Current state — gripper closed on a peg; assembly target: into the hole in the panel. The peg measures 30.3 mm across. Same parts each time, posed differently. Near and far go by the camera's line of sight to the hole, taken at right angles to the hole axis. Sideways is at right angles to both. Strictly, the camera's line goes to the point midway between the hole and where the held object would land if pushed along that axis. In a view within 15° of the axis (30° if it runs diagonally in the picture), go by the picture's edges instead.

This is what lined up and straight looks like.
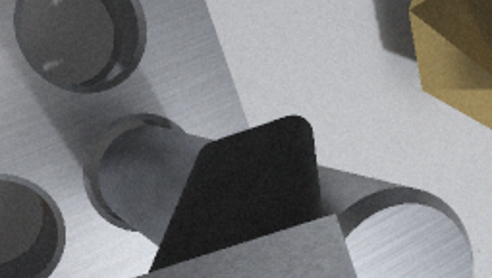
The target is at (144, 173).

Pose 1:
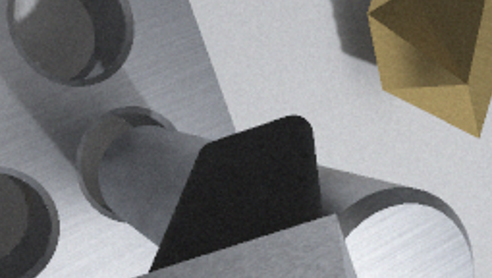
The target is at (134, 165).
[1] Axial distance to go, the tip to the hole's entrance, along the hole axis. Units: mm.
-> 10.4 mm

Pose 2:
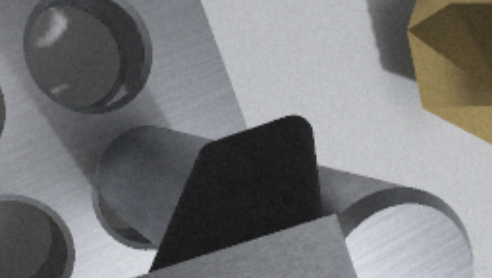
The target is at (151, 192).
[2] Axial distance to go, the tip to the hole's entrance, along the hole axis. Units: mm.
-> 4.2 mm

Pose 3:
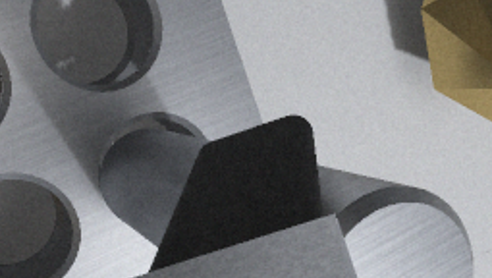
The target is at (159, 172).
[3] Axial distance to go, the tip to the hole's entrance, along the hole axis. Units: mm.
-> 0.3 mm

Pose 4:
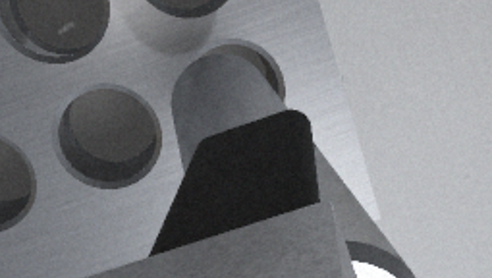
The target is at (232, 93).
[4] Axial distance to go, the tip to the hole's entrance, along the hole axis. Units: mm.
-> Unclear from nearly end-on: roughly 7 to 32 mm. A side view would settle it.

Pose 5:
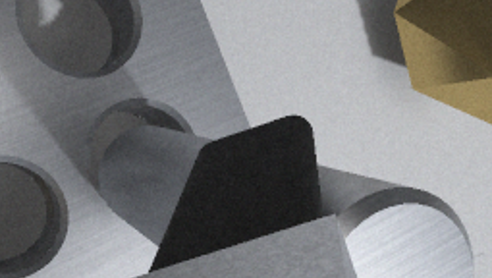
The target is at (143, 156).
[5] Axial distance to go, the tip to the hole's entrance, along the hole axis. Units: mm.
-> 9.2 mm

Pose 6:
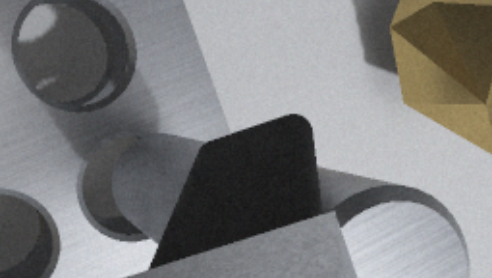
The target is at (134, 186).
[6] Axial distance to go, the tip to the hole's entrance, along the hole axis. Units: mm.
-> 16.8 mm

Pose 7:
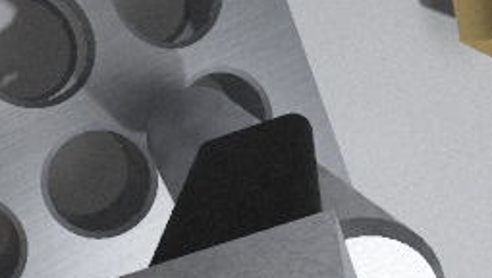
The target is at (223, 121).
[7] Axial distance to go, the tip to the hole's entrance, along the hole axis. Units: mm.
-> 17.2 mm
